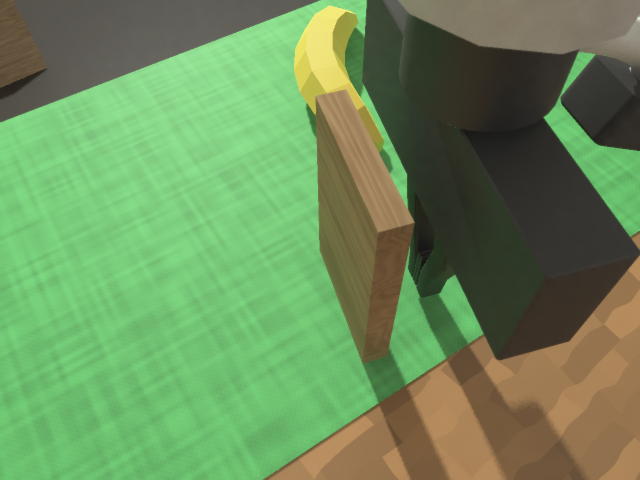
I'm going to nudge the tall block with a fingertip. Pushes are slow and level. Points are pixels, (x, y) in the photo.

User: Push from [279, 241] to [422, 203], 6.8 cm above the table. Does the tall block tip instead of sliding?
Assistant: Yes
